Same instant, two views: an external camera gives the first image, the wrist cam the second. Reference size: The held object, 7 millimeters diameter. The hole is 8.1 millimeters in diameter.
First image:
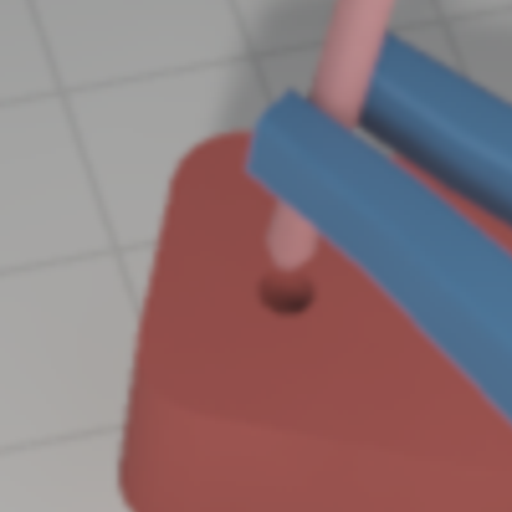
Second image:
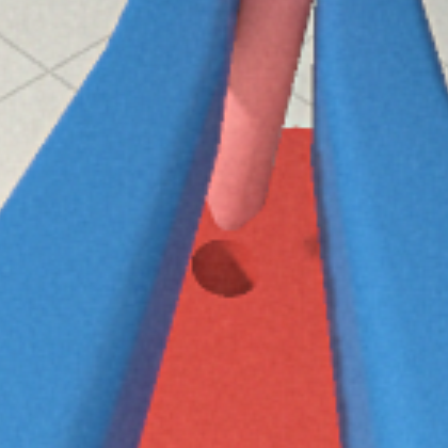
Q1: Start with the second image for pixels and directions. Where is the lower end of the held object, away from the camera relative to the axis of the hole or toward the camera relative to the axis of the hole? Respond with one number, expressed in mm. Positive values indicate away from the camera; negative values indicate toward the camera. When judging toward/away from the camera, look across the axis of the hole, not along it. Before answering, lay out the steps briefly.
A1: The second image: lower end at (229, 218), hole at (225, 267)
The first image: lower end at (286, 260), hole at (286, 291)
Let g be the gap along the axis, d the offset away from the second image's camera, and s the offset to the right in the second image
s ≈ -0.1 mm
In the second image it looks 5.1 mm out along the axis: 0.65 g + 0.76 d = 5.1
In the first image it looks -0.8 mm across the axis (right is positive): -0.88 d + 0.47 s = -0.8
Solving: g = 6.8 mm, d = 0.9 mm
Answer: 0.9
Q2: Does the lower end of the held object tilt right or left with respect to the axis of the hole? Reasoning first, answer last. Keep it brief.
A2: Lower end at (229, 218)
20 mm back along its center line: (257, 85)
If it were straight, that would be at (240, 79)
The difference has a component of 17.5 px right
At about 9.61 px/mm, that's 17.5 / 9.61 = 1.8 mm
Its upper end leans asin(1.8 / 20) = 5° that way, so its lower end points left
Answer: left
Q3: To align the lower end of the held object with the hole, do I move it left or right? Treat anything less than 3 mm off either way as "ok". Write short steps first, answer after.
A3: Lower end at (229, 218), hole at (225, 267)
Gap along the axis ≈ 6.8 mm
Pushed straight in, it lands at (225, 261)
Its miss has a component of 0.6 px left
Scale that way ≈ 8.62 px/mm
Offset = 0.6 / 8.62 = 0.1 mm
Answer: ok
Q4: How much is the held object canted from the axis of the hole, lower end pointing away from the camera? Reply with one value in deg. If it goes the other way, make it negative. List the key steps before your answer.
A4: If it were straight, the held object would be seen about 43° from end-on
It's seen about 42° from end-on
Its upper end leans 43 - 42 = 1° toward the camera, so its lower end points away from the camera
Answer: 1
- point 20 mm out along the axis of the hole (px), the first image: (302, 207)
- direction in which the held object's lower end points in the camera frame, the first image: [-0.06, 0.60, 0.80]
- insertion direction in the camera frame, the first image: [0.02, 0.56, 0.83]
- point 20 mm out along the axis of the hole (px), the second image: (236, 135)
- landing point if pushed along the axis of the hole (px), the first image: (281, 288)
